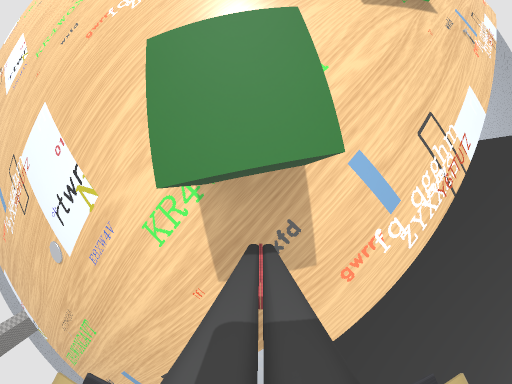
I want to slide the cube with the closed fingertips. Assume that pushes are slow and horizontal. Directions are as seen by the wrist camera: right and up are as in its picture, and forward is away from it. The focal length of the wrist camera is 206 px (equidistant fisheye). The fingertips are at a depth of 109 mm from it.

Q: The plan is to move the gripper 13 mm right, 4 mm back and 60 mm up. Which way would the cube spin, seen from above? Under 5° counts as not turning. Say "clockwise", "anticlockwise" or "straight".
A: anticlockwise
